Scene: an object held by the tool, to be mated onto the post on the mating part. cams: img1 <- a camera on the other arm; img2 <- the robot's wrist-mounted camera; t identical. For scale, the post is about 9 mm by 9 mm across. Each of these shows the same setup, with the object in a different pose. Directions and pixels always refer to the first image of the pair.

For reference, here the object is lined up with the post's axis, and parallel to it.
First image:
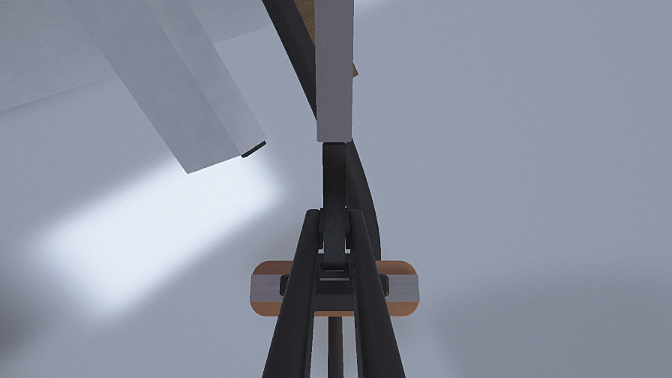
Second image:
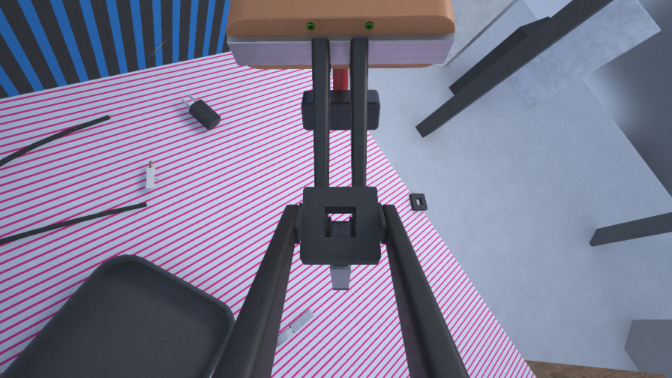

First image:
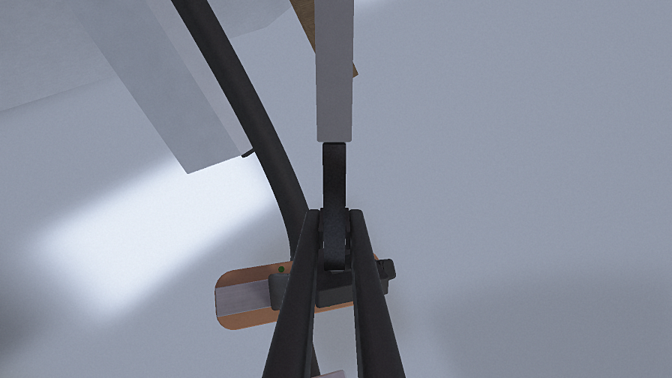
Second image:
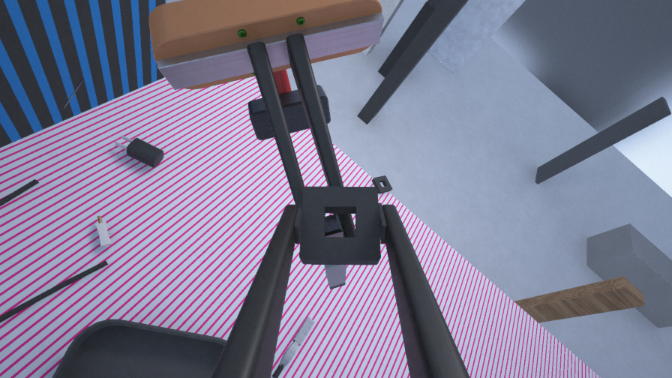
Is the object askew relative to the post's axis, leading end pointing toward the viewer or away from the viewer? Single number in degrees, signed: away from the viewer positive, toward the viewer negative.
0.0
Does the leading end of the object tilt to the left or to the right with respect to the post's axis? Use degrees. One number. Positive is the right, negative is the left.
0.0
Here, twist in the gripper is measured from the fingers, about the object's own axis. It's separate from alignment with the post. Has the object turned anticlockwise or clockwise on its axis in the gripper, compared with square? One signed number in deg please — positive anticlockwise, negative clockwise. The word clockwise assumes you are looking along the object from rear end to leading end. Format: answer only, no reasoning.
-0.4
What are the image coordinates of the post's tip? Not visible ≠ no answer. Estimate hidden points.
(334, 266)
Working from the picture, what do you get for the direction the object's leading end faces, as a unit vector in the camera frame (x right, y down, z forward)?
[0.00, -0.95, -0.32]

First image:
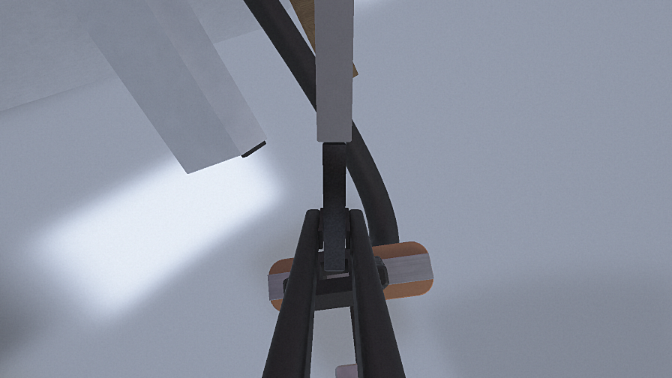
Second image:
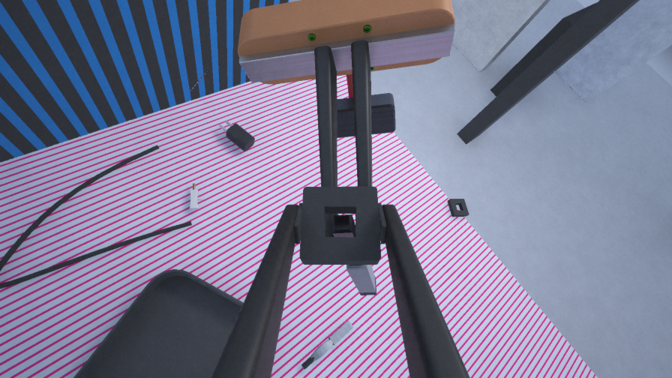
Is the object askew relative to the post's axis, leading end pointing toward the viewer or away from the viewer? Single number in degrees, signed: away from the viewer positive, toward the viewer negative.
-3.1
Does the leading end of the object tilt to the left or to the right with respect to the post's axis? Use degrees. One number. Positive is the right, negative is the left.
-9.1
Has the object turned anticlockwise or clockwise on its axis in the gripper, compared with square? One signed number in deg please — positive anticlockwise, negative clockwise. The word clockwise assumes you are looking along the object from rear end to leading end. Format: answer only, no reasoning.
0.0
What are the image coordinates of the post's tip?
(334, 266)
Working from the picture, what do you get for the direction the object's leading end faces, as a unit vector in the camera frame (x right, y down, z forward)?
[-0.16, -0.92, -0.37]

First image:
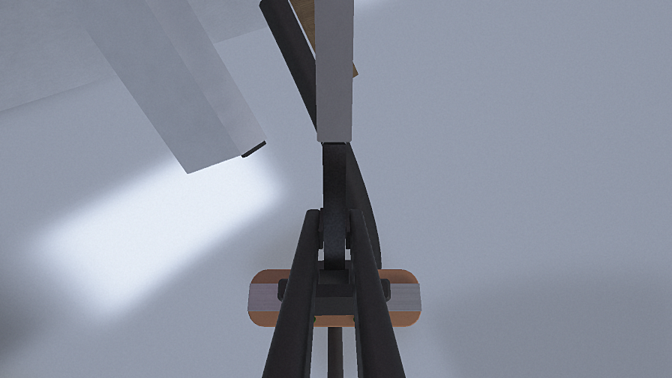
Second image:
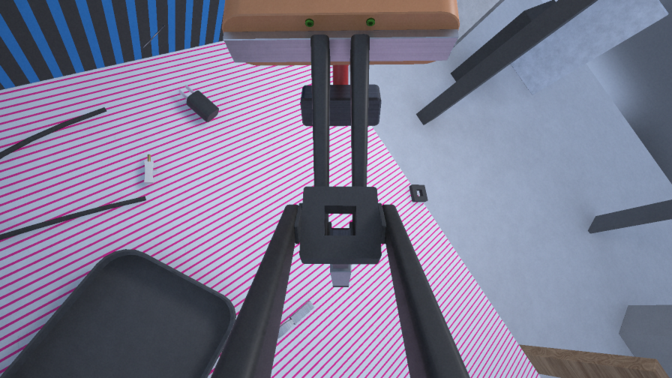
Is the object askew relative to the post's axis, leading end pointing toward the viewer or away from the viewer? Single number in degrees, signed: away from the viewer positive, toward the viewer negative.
6.3
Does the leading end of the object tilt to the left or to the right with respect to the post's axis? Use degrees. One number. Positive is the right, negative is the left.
-1.0
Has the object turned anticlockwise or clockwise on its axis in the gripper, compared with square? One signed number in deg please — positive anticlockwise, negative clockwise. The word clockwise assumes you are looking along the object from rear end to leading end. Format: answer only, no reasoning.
0.1
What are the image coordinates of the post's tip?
(334, 266)
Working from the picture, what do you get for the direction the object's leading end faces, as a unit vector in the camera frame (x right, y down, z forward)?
[-0.02, -0.98, -0.21]
